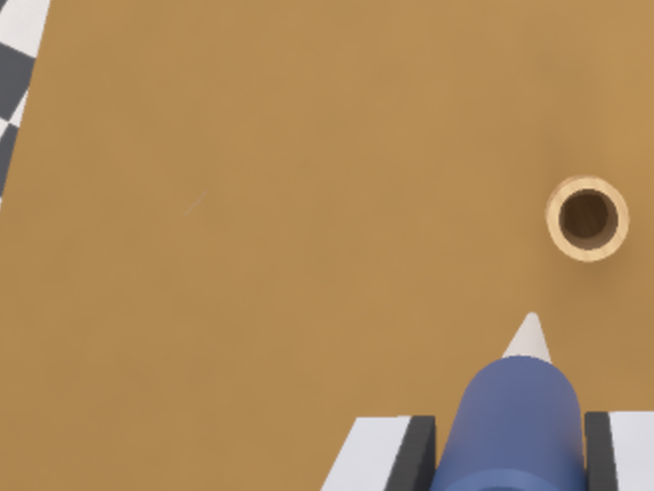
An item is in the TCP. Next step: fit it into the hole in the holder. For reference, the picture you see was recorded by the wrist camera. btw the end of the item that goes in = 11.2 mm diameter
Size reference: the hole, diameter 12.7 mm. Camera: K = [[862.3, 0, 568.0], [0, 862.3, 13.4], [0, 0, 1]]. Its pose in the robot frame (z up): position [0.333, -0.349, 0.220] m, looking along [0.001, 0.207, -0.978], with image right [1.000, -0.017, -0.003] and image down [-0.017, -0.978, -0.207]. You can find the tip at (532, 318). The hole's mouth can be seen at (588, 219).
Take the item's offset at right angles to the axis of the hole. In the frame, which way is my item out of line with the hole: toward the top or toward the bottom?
bottom

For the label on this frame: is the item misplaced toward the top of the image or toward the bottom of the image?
Bottom

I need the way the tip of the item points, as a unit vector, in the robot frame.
[-0.01, 0.08, -1.00]

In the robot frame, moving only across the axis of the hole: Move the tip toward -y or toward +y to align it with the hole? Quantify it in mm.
+y, 17.1 mm
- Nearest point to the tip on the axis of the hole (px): (590, 222)

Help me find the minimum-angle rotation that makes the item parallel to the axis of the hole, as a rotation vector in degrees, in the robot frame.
[-5, -1, 0]

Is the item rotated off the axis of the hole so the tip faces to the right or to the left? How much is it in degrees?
Left, 1°
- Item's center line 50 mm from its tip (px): (520, 408)

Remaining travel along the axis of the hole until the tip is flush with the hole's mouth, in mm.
Hard to tell from nearly end-on: probably 7 to 27 mm. A look from the side would help.
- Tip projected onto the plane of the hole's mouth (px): (536, 305)

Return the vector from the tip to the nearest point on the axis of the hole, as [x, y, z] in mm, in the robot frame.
[11.1, 17.1, 0.0]
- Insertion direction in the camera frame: [0.00, 0.21, 0.98]
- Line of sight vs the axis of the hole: 2°

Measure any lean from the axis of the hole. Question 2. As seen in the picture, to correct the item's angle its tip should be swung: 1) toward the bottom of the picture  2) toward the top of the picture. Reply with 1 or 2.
1

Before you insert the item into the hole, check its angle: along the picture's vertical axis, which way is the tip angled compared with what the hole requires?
Up
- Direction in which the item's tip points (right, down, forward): [-0.01, 0.12, 0.99]
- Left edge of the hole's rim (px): (558, 219)

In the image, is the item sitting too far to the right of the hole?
No

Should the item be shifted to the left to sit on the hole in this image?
No
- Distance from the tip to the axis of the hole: 20.4 mm
